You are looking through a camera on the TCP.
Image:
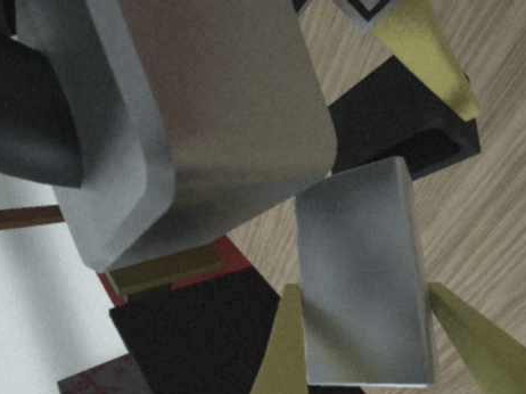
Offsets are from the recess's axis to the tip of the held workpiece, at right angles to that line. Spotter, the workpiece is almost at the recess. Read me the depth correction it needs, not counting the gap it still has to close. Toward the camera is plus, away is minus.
-28.7 mm

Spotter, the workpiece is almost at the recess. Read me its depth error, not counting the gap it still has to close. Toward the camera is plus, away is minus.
+28.7 mm

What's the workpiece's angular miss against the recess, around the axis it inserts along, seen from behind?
22 degrees clockwise

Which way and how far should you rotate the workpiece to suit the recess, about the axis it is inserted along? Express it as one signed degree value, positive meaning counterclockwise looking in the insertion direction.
+22°

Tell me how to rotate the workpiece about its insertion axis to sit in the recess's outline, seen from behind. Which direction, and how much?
Counterclockwise, 22 degrees

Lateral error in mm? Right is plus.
-19.7 mm

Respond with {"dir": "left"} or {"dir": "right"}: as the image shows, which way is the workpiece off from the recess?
{"dir": "left"}

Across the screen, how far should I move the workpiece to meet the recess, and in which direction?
19.7 mm to the right

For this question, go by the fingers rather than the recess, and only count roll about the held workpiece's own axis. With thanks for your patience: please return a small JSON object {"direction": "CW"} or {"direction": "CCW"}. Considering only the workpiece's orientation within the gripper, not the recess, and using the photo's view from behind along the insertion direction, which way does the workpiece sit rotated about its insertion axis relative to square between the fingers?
{"direction": "CCW"}

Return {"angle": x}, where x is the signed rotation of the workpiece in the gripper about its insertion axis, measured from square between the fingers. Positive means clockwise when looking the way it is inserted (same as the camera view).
{"angle": -28}

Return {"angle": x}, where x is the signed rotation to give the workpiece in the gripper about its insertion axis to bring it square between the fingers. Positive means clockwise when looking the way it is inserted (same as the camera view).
{"angle": 28}
